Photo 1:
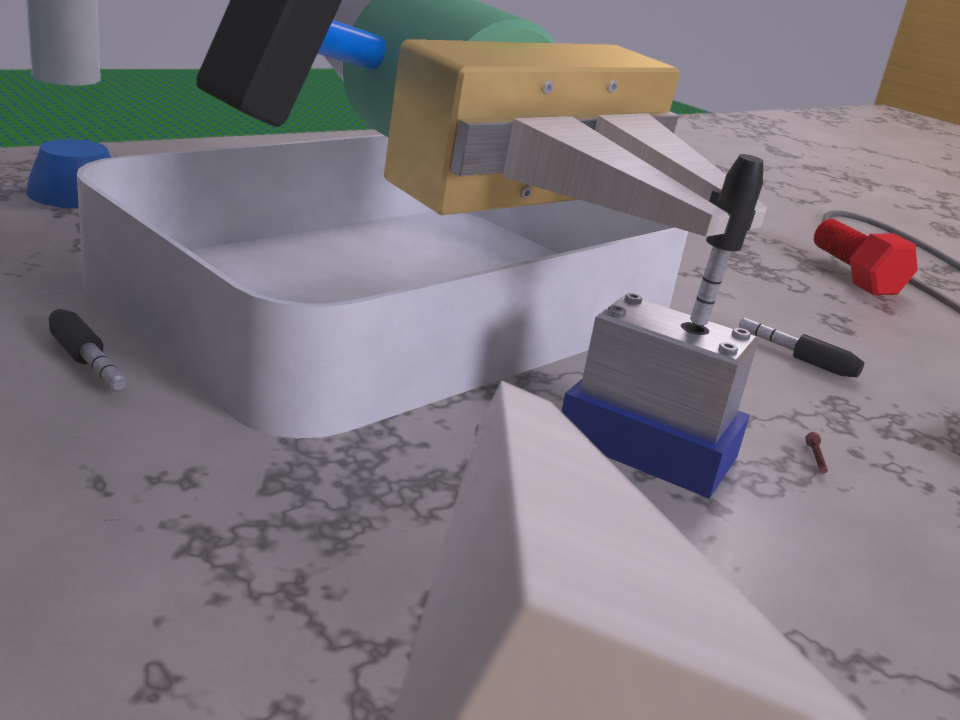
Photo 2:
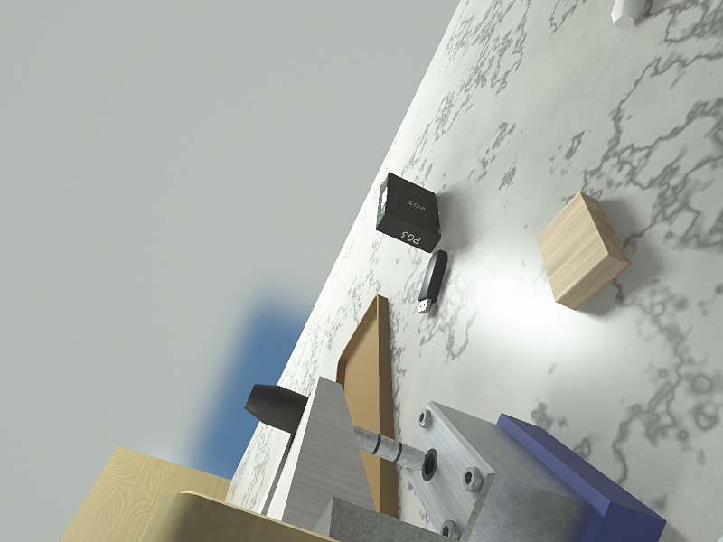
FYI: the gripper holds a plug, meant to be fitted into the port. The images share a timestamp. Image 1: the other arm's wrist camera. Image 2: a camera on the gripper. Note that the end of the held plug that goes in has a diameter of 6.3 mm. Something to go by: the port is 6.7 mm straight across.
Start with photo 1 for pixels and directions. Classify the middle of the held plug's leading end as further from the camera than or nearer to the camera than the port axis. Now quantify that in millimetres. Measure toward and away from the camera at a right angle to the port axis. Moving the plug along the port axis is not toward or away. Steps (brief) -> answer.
Photo 1: leading end at (698, 323), port at (695, 328)
Photo 2: leading end at (422, 461), port at (429, 464)
Let g be the gap along the axis, d the offset away from photo 1's camera, and s the offset to the right in photo 1
s ≈ 0.5 mm
In photo 1 it looks 2.1 mm out along the axis: 0.93 g + 0.38 d = 2.1
In photo 2 it looks -0.1 mm across the axis (down is positive): 0.99 d - 0.13 s = -0.1
Solving: g = 2.3 mm, d = 0.0 mm
Final answer: 0.0 mm
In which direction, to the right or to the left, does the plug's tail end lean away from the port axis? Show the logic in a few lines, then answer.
Leading end at (698, 323)
50 mm back along its center line: (742, 186)
If it were straight, that would be at (734, 184)
The difference has a component of 7.9 px to the right
At about 3.17 px/mm, that's 7.9 / 3.17 = 2.5 mm
Its tail end leans asin(2.5 / 50) = 3° that way, so its leading end points to the left
Final answer: Right
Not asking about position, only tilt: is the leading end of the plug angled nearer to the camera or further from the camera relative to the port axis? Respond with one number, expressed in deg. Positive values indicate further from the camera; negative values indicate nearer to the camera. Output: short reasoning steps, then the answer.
Leading end at (698, 323)
50 mm back along its center line: (742, 186)
If it were straight, that would be at (734, 184)
The difference has a component of 1.0 px nearer to the camera
At about 0.74 px/mm, that's 1.0 / 0.74 = 1.4 mm
Its tail end leans asin(1.4 / 50) = 2° that way, so its leading end points further from the camera
Final answer: +2
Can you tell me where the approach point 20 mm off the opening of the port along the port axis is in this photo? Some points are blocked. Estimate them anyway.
(708, 275)
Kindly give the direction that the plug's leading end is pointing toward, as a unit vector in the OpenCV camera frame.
[-0.17, 0.86, 0.48]
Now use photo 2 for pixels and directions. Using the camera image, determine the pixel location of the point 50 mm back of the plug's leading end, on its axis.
(278, 407)
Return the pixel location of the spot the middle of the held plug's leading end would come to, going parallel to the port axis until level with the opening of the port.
(428, 464)
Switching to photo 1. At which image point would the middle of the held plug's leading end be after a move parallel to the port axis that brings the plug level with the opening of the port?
(696, 328)
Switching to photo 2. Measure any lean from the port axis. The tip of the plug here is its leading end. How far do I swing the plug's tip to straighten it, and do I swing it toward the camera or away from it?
3°, away from the camera
